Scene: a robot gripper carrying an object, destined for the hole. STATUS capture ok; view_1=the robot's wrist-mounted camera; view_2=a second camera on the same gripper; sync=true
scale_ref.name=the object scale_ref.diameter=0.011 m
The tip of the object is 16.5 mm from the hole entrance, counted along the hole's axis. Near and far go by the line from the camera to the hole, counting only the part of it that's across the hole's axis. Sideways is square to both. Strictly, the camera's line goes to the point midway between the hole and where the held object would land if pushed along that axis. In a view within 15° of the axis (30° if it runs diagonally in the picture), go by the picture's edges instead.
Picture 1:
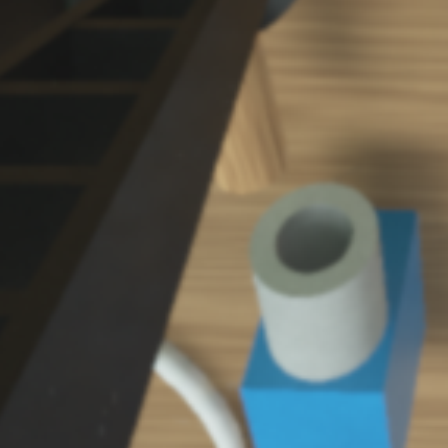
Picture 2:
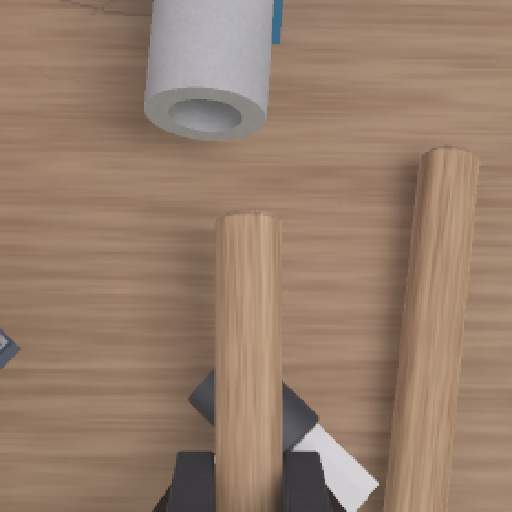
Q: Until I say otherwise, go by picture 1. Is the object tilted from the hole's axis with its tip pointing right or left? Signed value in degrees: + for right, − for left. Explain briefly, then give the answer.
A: Tip at (253, 167)
10 mm back along its center line: (241, 123)
If it were straight, that would be at (244, 126)
The difference has a component of 2.8 px left
At about 7.27 px/mm, that's 2.8 / 7.27 = 0.4 mm
Its rear end leans asin(0.4 / 10) = 2° that way, so its tip points right
Answer: +2

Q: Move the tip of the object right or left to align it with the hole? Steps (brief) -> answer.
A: Tip at (253, 167), hole at (314, 237)
Gap along the axis ≈ 16.5 mm
Pushed straight in, it lands at (265, 229)
Its miss has a component of 46.5 px left
Scale that way ≈ 6.64 px/mm
Offset = 46.5 / 6.64 = 7.0 mm
Answer: Right

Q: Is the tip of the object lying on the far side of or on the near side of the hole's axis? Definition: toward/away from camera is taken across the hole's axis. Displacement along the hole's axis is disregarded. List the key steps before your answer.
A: Picture 1: tip at (253, 167), hole at (314, 237)
Picture 2: tip at (248, 217), hole at (205, 115)
Let g be the gap along the axis, d the offset away from picture 1's camera, and s the offset to the right in picture 1
s ≈ -7.0 mm
In picture 1 it looks 12.5 mm out along the axis: 0.55 g + 0.84 d + 0.03 s = 12.5
In picture 2 it looks 15.3 mm out along the axis: 0.91 g + 0.36 d + 0.19 s = 15.3
Solving: g = 16.6 mm, d = 4.3 mm
Answer: Far side

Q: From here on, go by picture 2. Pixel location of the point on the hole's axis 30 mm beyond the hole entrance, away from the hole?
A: (192, 292)

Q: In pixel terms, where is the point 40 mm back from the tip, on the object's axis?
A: (248, 460)

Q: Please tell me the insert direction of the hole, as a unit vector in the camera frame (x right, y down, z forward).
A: [0.06, -0.99, 0.12]

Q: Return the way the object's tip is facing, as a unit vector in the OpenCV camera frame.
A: [0.00, -1.00, 0.07]

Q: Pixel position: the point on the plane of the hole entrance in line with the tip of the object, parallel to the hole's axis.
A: (254, 121)

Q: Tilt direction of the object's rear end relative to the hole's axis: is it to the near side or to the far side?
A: Far side

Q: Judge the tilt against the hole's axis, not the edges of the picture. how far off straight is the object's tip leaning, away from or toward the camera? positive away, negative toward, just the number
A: -3°

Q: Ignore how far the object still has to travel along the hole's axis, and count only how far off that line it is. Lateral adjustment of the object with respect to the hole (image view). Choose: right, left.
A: Left
